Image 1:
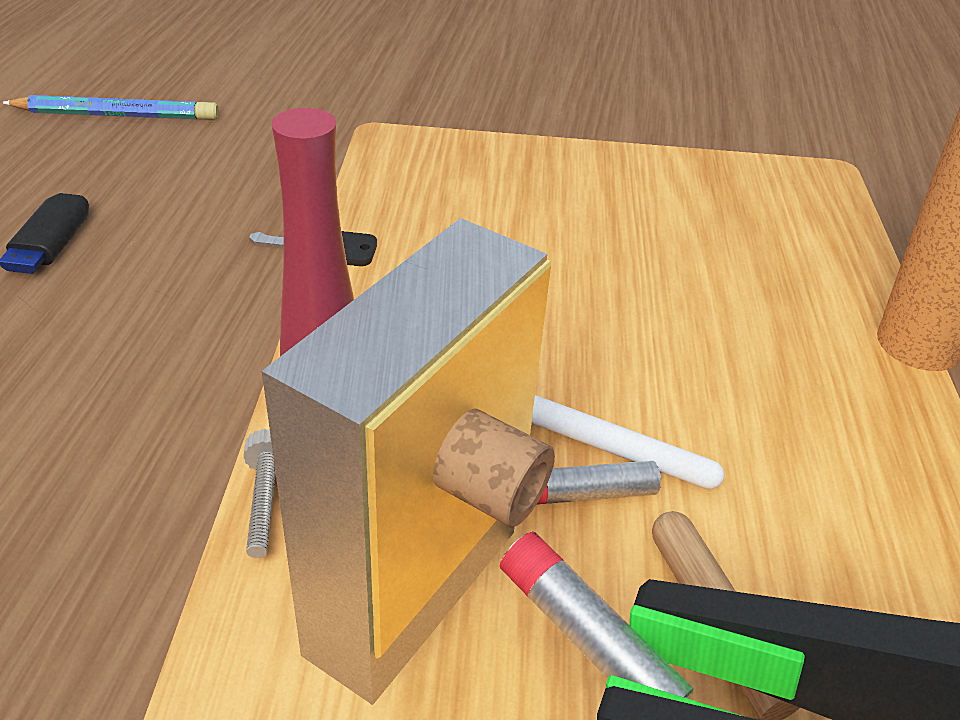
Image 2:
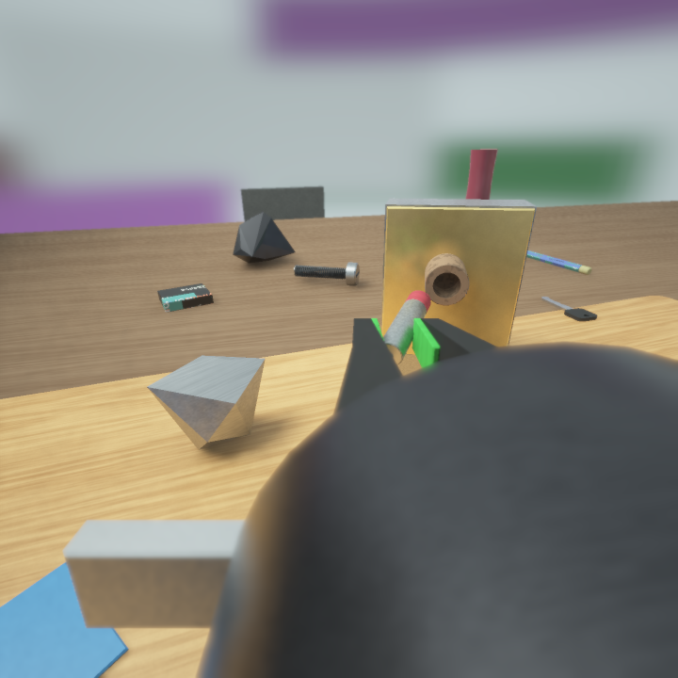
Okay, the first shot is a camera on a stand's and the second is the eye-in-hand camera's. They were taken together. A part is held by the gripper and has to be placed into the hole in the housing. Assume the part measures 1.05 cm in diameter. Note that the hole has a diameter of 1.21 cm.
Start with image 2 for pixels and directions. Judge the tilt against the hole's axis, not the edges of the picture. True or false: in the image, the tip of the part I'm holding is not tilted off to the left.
True
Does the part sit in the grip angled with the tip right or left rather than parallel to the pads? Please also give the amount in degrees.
Right, 24 deg
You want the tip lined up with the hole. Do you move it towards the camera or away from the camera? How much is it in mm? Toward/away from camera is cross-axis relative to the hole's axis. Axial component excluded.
Towards, 5.0 mm
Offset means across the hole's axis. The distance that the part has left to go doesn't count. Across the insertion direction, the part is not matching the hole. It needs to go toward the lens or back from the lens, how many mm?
Toward the lens, 5.0 mm.
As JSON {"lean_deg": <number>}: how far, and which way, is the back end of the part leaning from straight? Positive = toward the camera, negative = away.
{"lean_deg": -6}
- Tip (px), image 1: [516, 549]
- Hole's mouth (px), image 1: [532, 487]
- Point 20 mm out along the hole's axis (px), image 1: [615, 531]
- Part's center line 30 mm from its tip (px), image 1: [622, 655]
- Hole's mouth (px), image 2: [446, 285]
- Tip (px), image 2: [419, 300]
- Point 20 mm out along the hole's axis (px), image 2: [448, 301]
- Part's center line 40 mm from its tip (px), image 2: [392, 349]
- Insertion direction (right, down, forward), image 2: [0.20, -0.44, 0.88]
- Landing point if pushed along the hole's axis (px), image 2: [419, 297]
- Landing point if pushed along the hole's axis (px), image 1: [502, 540]
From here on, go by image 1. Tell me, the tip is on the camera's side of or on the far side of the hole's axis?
Camera's side
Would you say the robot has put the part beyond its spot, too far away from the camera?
No
